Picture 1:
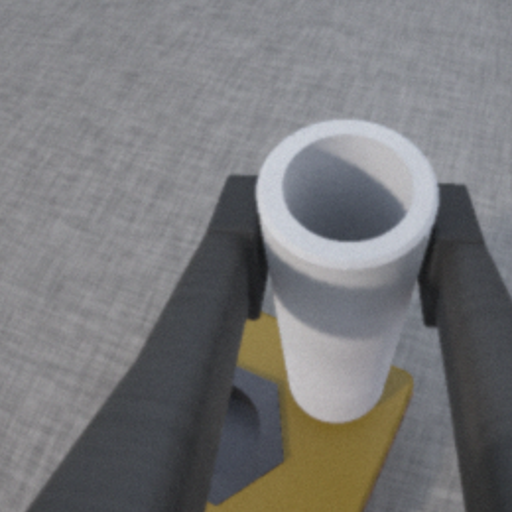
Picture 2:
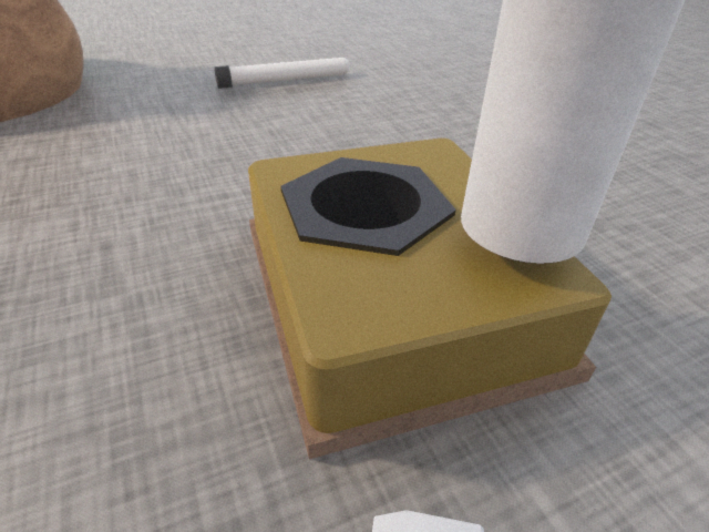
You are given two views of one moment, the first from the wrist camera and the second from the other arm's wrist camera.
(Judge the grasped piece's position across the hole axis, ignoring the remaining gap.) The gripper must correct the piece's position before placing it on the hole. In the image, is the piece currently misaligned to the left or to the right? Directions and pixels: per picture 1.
To the right
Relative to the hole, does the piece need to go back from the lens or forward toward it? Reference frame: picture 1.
Forward toward the lens, 3.4 mm.
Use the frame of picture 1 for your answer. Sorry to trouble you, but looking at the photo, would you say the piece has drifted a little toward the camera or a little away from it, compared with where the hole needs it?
away
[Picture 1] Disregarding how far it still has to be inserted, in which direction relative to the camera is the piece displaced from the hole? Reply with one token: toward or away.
away
